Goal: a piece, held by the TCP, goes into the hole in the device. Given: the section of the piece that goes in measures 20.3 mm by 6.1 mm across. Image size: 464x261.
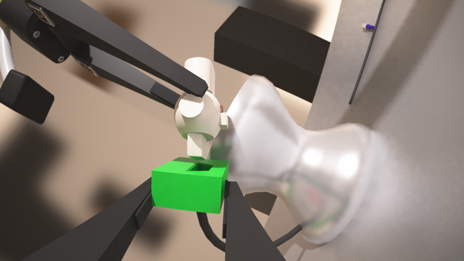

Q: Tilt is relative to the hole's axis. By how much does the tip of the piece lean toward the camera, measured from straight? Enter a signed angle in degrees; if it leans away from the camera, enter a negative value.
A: 16°
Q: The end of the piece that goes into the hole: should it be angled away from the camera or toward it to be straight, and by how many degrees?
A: Away from the camera, 16°
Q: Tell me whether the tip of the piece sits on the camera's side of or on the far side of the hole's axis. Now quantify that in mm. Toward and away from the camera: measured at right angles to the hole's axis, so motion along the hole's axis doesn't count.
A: Hard to tell from this view: somewhere between 6.0 mm to the camera's side and 5.0 mm to the far side. A closer look or another angle would help.
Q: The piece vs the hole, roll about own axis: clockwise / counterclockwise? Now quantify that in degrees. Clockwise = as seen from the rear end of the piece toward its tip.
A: 0°
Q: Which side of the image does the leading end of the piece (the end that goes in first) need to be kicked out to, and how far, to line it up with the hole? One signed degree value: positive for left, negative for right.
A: 2°
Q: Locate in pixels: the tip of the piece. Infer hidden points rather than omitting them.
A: [197, 158]
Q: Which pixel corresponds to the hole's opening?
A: [201, 166]
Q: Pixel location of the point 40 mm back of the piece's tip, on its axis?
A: [199, 83]
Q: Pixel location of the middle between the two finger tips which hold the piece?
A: [205, 106]
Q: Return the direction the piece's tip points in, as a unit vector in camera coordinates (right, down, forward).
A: [0.01, 0.97, -0.25]
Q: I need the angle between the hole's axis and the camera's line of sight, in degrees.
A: 79°
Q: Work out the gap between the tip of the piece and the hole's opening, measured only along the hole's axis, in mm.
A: 3.9 mm
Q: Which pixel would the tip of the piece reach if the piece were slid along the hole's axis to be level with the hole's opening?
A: [197, 166]
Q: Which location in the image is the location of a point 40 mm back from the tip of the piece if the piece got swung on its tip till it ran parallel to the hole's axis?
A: [203, 76]
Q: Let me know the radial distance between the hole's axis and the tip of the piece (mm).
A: 2.3 mm
